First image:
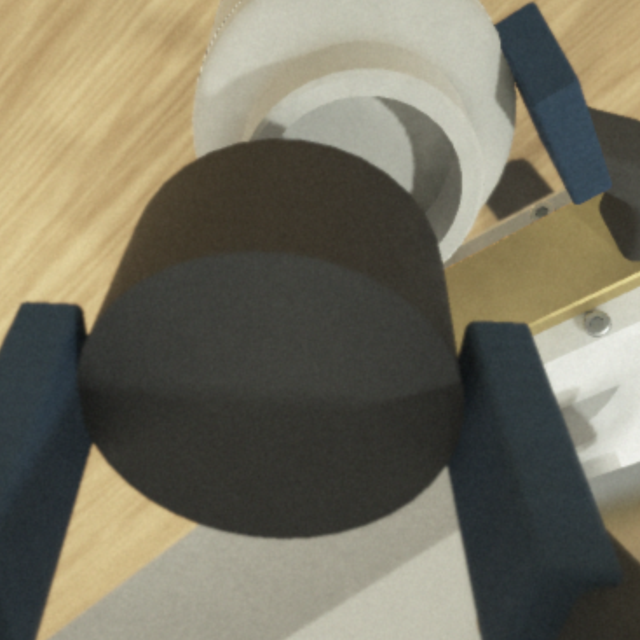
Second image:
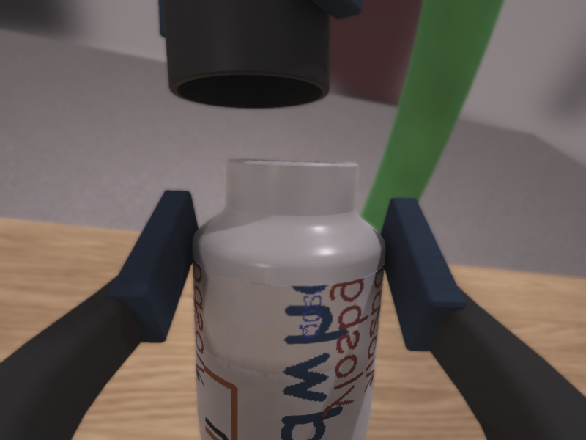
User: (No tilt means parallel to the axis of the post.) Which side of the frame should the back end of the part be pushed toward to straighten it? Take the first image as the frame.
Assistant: Right
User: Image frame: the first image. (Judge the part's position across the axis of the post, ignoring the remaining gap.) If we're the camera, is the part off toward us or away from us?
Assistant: away from us
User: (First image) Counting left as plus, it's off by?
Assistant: 9 mm
